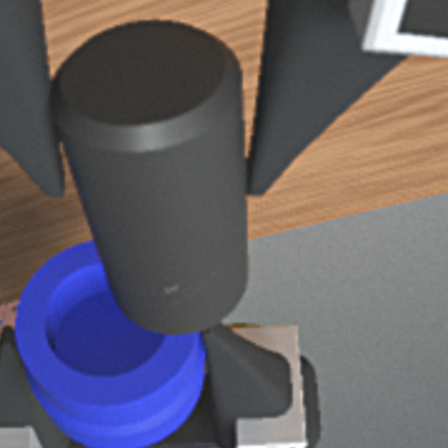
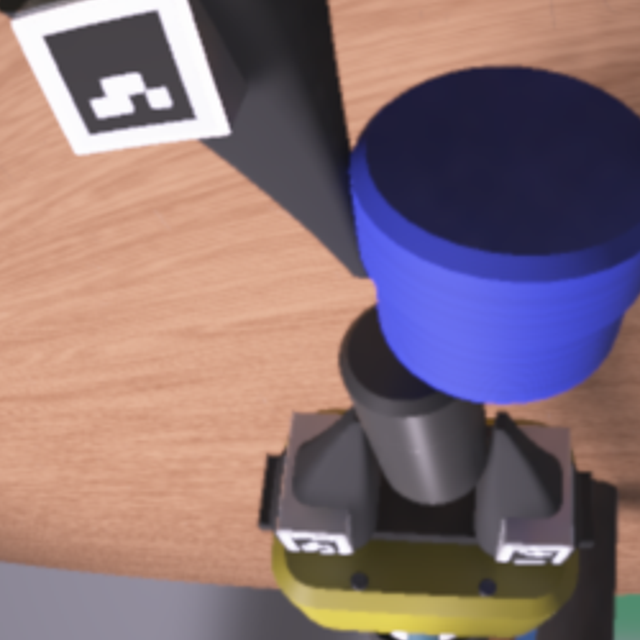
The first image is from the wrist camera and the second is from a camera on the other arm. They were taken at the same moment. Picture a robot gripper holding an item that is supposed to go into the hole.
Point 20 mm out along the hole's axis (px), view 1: (93, 267)
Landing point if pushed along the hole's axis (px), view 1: (180, 313)

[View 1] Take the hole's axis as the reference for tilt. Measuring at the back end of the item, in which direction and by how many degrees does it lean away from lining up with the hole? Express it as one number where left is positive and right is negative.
+4°

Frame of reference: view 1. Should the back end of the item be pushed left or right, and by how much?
Right, 4°

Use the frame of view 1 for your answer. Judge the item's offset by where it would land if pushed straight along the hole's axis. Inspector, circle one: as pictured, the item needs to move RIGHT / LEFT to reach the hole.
Left

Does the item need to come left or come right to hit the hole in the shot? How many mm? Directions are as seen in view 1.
Left, 14 mm
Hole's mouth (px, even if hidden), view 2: (500, 298)
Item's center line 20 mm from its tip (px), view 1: (167, 208)
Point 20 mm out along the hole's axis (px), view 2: (493, 371)
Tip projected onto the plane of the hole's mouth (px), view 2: (403, 292)

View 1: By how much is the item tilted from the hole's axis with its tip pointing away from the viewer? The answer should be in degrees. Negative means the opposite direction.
-5
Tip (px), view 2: (407, 346)
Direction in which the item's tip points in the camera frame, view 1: [0.13, 0.47, 0.87]
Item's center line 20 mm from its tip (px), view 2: (420, 400)
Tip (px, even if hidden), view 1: (179, 279)
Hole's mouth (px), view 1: (105, 317)

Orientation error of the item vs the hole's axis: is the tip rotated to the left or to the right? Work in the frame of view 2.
Left
